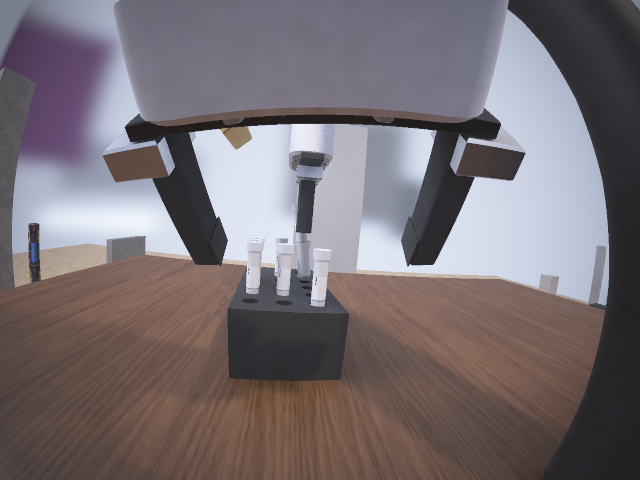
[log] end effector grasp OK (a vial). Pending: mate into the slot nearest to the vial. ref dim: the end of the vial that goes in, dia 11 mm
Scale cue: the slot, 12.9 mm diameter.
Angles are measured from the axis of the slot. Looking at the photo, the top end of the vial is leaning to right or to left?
left
